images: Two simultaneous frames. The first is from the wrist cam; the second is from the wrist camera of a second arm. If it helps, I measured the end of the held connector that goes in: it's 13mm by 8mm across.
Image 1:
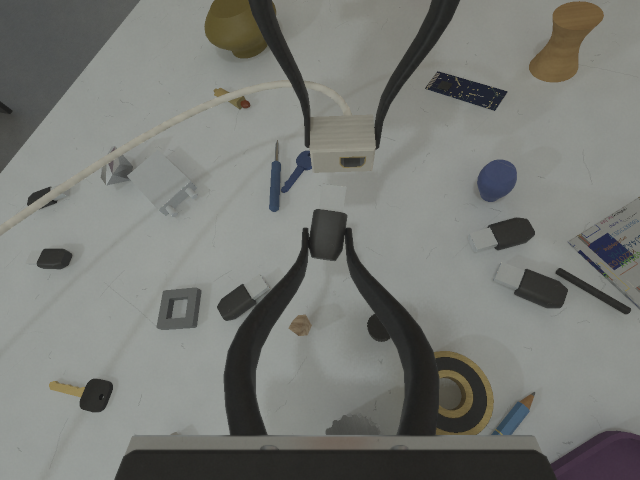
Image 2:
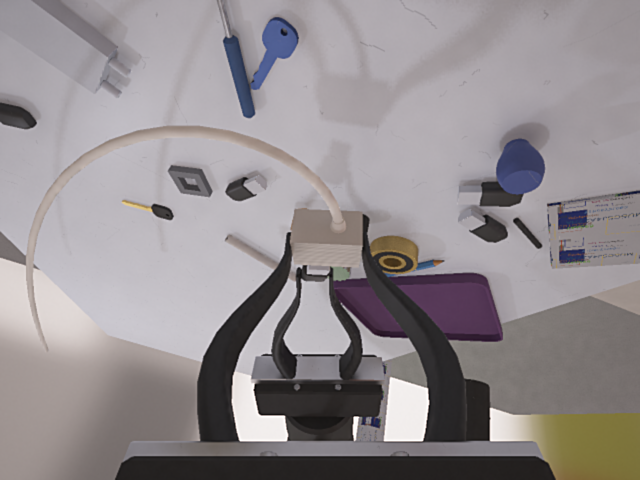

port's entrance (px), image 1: (352, 162)
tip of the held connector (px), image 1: (334, 187)
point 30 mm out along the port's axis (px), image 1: (354, 208)
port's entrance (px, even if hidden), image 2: (337, 250)
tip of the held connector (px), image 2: (319, 263)
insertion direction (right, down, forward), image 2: [-0.02, -0.53, -0.85]
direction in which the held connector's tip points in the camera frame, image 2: [0.12, -0.28, -0.95]
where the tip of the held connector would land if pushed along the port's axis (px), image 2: (318, 250)
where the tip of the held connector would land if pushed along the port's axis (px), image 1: (334, 162)
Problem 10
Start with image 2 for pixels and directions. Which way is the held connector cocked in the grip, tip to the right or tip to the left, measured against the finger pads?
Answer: right
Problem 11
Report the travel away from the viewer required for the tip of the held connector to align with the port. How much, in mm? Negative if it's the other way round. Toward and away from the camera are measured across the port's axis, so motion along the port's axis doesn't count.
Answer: -0.4
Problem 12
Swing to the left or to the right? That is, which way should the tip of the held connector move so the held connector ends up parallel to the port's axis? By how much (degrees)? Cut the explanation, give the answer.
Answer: 8° left
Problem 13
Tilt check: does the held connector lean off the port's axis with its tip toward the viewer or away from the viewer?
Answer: toward
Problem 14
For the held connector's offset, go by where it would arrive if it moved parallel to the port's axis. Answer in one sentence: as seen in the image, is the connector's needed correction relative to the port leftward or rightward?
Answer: Its needed correction is rightward.
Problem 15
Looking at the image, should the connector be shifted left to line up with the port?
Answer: No
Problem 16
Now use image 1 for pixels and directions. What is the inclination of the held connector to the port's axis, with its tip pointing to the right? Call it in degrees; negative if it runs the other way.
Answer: 10
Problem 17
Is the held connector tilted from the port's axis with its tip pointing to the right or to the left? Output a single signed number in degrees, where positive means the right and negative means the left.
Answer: 10
